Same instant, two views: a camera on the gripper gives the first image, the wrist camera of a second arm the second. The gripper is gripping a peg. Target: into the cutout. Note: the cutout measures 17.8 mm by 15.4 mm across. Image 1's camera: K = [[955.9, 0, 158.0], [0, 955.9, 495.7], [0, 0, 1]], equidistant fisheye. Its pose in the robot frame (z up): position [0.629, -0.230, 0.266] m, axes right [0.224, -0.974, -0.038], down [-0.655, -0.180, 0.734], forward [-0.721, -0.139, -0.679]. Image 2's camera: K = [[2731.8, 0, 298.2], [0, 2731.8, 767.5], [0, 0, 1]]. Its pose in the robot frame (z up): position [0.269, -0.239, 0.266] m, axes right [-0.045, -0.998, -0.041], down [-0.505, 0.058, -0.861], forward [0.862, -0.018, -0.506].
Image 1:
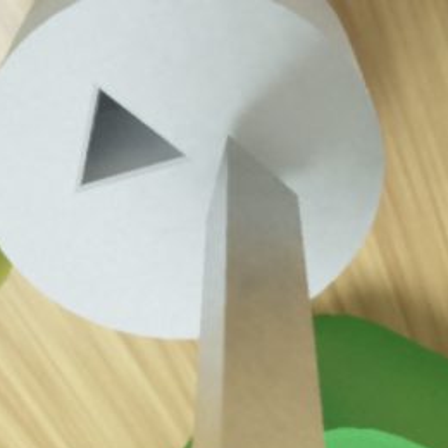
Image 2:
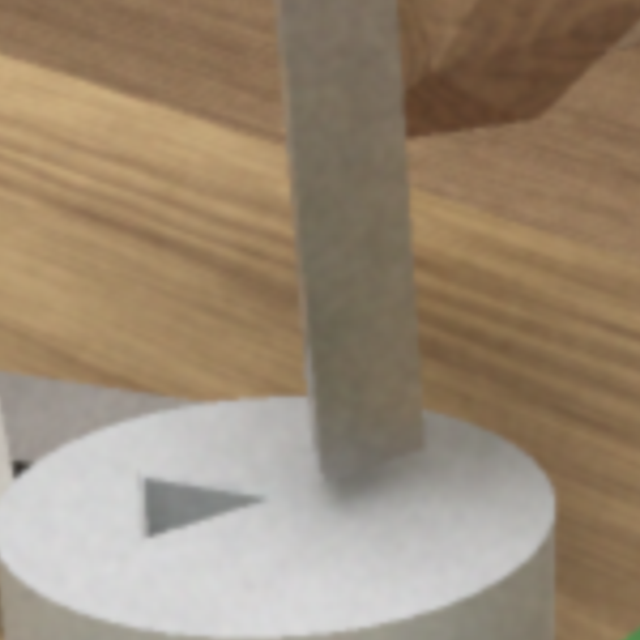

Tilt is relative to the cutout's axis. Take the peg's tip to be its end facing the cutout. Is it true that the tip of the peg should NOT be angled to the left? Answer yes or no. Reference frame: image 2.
no
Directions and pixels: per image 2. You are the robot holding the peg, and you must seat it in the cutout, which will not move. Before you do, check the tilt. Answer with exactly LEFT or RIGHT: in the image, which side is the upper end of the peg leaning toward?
LEFT
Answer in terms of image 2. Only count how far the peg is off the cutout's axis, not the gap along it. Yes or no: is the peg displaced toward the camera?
No
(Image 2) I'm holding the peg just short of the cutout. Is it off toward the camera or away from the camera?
It's off away from the camera.
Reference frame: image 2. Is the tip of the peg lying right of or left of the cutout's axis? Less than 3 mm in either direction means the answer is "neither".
Right
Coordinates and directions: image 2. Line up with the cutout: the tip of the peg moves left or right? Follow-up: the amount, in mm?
Left, 19.4 mm
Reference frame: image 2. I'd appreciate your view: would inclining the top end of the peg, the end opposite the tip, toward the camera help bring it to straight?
Yes
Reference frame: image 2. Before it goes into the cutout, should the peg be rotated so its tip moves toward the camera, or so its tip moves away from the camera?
It should be rotated so its tip moves away from the camera.
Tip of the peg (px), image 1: [244, 182]
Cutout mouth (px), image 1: [121, 145]
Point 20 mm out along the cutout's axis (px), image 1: [111, 209]
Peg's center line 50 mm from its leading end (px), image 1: [246, 379]
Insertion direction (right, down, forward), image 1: [0.04, -0.73, 0.68]
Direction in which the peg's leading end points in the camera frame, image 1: [0.07, -0.70, 0.71]
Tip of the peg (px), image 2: [352, 456]
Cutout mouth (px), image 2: [188, 499]
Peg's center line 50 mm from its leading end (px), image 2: [319, 25]
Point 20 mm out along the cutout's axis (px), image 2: [178, 339]
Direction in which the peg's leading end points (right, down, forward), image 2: [0.08, 0.88, 0.47]
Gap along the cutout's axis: 4.1 mm
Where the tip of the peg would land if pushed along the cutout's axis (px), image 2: [353, 488]
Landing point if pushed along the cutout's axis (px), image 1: [243, 170]
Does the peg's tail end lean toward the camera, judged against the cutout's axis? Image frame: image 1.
Yes
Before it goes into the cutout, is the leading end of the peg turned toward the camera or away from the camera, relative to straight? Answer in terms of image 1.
away
